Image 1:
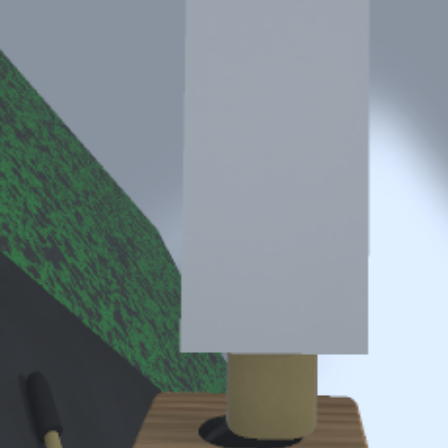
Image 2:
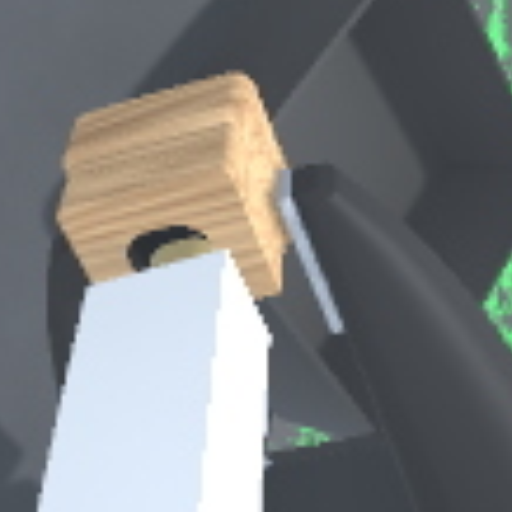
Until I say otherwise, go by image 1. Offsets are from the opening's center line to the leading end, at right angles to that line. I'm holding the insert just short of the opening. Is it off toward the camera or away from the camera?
It's off toward the camera.

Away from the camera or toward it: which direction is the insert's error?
Toward the camera.

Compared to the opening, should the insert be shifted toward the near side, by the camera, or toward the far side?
Toward the far side, 1 mm.

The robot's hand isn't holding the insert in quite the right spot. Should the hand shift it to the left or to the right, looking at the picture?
It should shift it to the left.

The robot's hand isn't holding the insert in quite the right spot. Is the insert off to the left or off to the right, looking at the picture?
It's off to the right.
